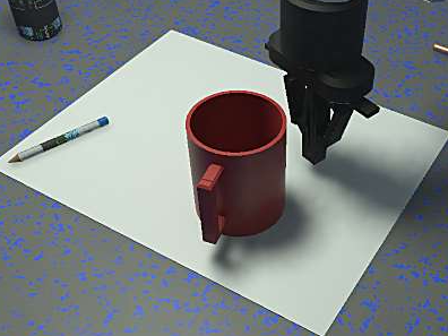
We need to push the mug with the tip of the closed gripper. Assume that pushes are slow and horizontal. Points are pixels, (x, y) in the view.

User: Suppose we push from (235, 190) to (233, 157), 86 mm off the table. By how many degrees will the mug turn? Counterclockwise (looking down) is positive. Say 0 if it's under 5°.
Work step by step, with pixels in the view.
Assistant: In the view, it goes mostly up.
The center of mass is at (236, 174). Projected to the push's height, it's at (234, 139).
The push's line passes through the center of mass.
Pushing up, through the center of mass, slides it with almost no turn.
Answer: 0
